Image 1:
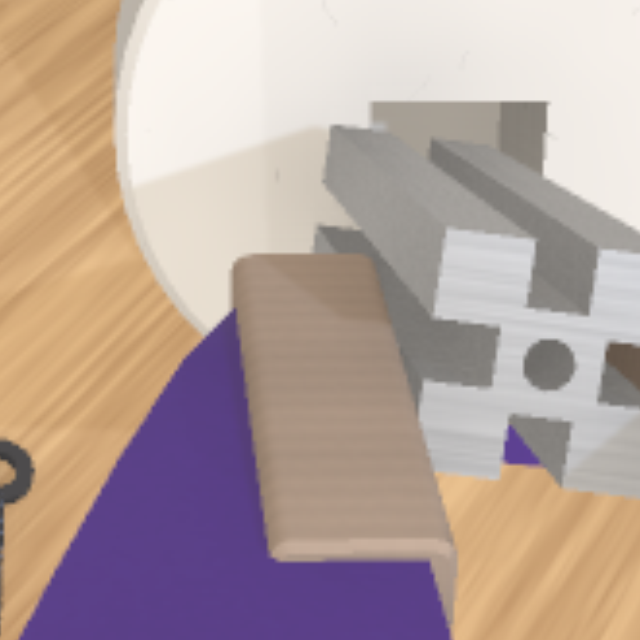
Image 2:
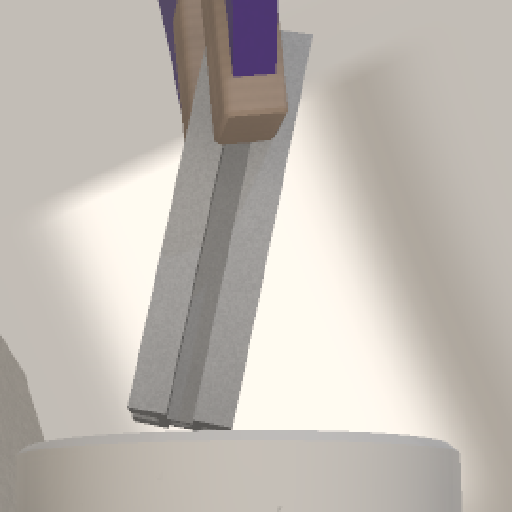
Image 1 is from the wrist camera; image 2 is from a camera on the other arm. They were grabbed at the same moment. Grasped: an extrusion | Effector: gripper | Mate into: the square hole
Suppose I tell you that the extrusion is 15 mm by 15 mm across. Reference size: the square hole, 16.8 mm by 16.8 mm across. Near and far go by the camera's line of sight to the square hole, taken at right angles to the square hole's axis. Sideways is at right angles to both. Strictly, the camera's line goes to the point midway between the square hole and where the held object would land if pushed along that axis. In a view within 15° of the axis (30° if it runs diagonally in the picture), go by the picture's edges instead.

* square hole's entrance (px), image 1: [454, 185]
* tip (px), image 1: [398, 214]
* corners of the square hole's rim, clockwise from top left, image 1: [370, 101], [548, 100], [536, 266], [363, 267]
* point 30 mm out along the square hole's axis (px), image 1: [522, 315]
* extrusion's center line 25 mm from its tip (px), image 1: [447, 263]
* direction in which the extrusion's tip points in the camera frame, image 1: [-0.01, -0.09, 1.00]
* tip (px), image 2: [180, 424]
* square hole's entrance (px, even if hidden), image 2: [194, 448]
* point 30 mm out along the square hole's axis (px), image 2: [193, 242]
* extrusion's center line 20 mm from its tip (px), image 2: [207, 295]
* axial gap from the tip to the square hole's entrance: 4.1 mm
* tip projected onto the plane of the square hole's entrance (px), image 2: [180, 451]
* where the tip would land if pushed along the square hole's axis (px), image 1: [392, 198]

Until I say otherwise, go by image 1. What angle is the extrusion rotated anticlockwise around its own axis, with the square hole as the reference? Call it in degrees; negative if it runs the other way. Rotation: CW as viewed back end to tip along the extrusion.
-7.9

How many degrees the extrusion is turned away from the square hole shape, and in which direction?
7.9° clockwise

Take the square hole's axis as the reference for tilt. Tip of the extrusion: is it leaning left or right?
Left.

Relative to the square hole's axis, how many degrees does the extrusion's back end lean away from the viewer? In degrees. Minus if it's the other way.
-10.9

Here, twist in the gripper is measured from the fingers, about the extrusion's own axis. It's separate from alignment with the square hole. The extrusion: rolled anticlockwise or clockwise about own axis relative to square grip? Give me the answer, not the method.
clockwise

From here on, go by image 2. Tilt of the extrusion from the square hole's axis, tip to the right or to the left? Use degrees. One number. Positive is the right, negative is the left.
-12.0

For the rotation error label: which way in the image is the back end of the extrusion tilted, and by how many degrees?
Right, 12.0°
